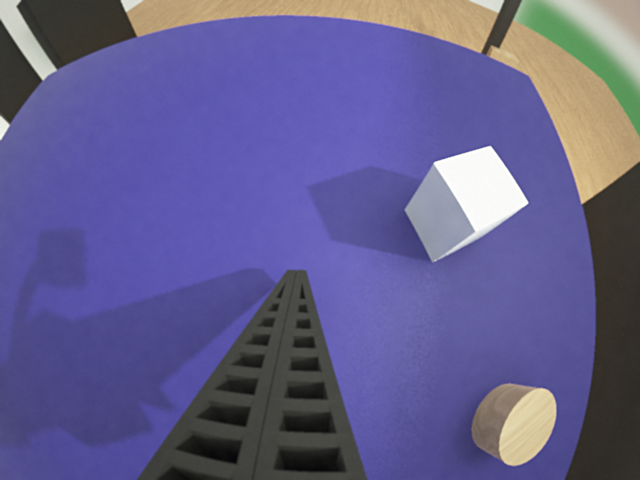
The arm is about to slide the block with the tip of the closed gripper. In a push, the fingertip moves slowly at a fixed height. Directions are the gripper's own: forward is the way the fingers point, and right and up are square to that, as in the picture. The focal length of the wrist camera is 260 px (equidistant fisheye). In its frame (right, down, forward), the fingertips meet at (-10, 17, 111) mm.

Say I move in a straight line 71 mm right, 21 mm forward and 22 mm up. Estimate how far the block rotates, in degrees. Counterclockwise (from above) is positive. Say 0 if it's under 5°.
0

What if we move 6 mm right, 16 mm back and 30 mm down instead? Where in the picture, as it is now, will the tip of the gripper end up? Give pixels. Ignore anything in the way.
(309, 353)

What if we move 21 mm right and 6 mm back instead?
(348, 288)

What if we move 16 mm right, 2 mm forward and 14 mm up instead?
(334, 248)

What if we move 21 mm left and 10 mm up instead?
(247, 257)

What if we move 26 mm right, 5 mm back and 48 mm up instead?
(367, 168)
